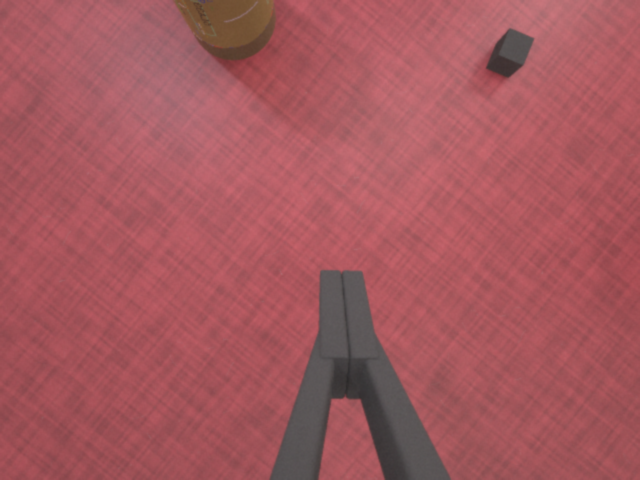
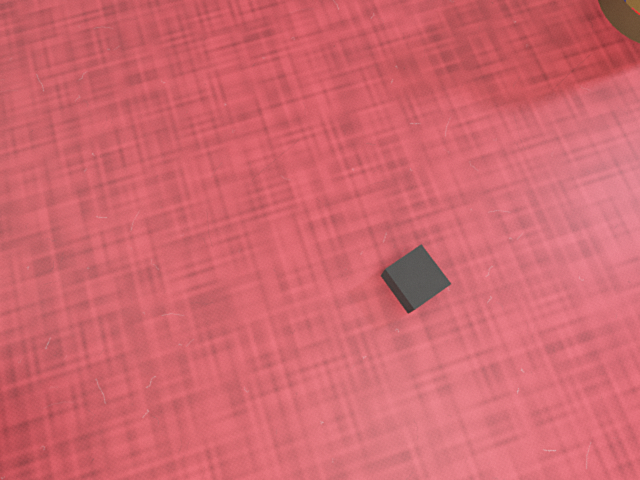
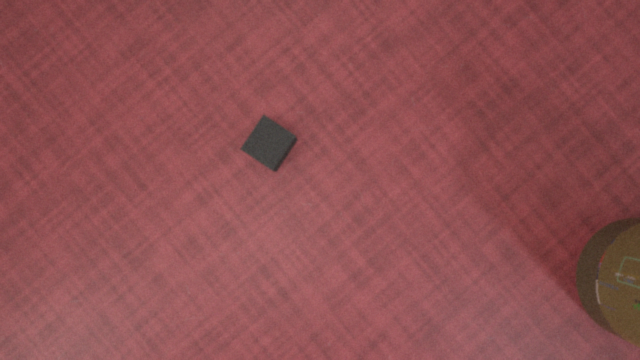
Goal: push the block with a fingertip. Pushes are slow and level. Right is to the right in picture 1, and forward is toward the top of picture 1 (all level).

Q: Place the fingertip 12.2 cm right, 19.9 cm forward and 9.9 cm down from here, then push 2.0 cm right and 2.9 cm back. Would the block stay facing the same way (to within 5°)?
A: No
